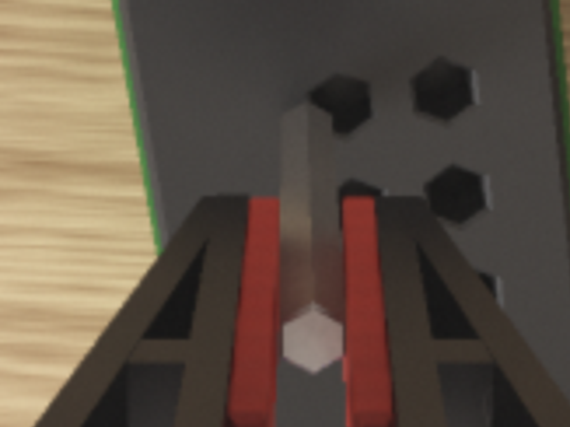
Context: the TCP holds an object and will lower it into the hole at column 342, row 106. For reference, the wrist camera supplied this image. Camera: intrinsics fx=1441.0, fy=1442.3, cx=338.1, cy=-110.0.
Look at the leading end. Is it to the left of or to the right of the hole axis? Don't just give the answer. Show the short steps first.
Leading end at [306, 127], hole at [342, 106]
Gap along the axis ≈ 1.9 mm
Pushed straight in, it lands at [306, 118]
Its miss has a component of 36.6 px left
Scale that way ≈ 11.32 px/mm
Offset = 36.6 / 11.32 = 3.2 mm
Answer: left

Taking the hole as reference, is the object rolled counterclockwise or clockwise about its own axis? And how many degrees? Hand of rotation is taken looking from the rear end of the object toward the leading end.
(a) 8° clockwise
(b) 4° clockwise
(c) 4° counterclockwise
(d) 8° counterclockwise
a

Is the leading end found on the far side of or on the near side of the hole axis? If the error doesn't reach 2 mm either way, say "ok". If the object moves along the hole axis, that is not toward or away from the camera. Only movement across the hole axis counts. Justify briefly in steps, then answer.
Leading end at [306, 127], hole at [342, 106]
Gap along the axis ≈ 1.9 mm
Pushed straight in, it lands at [306, 118]
Its miss has a component of 9.8 px to the far side
Scale that way ≈ 10.63 px/mm
Offset = 9.8 / 10.63 = 0.9 mm
Answer: ok

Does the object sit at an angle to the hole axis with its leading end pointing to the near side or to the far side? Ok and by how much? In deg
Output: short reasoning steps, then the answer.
If it were straight, the object would be seen about 22° from end-on
It's seen about 22° from end-on
Its rear end leans 22 - 22 = 0°
Answer: 0°

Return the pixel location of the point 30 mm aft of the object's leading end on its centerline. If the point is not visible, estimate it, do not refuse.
[311, 300]

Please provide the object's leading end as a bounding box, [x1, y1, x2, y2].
[281, 101, 331, 152]

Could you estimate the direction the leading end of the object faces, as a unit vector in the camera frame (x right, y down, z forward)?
[-0.03, -0.23, 0.97]

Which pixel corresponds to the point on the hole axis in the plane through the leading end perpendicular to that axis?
[342, 114]

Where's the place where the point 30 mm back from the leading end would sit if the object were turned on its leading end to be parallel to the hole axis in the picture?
[311, 300]
